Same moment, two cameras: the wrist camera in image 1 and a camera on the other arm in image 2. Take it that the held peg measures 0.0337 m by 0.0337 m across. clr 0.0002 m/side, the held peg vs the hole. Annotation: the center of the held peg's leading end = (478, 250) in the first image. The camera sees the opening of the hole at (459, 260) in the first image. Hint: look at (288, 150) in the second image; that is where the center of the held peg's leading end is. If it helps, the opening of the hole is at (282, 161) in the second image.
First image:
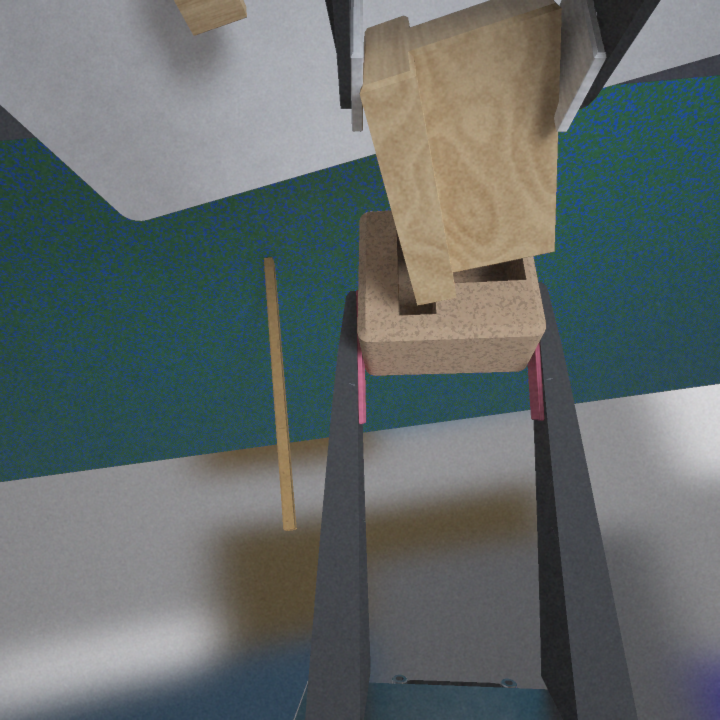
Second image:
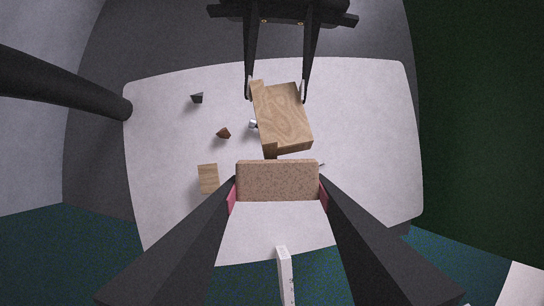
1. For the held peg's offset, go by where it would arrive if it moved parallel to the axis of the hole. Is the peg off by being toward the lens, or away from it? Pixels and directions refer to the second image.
Toward the lens, 2.5 mm.
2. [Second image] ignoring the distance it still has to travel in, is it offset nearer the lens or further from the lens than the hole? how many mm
nearer the lens, 2.5 mm
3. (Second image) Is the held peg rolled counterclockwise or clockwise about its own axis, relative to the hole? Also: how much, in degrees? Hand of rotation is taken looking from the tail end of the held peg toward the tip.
1.9 deg counterclockwise
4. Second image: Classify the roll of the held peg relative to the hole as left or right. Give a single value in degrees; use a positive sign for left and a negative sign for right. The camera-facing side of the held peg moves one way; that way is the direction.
-1.9
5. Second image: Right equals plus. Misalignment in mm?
4.3 mm
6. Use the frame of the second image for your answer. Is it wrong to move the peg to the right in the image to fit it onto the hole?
Yes
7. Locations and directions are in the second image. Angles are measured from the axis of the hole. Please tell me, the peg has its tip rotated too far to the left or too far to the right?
Too far to the right.
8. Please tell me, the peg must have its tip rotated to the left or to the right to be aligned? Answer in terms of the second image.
To the left.
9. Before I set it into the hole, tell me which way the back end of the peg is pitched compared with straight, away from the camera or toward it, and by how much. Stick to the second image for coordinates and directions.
Away from the camera by 13.6°
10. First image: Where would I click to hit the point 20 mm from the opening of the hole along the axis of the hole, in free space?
(466, 207)
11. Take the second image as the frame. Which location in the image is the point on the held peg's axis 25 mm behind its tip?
(280, 118)
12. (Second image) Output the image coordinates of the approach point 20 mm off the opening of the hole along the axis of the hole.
(281, 132)
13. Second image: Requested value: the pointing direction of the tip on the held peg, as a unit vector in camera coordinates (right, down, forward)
[0.20, 0.92, -0.34]
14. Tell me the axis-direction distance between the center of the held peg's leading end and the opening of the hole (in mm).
7.0
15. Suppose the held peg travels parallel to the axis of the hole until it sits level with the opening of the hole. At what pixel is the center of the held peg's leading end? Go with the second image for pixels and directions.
(288, 161)
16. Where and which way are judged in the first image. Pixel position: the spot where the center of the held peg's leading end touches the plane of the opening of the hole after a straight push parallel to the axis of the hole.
(475, 267)
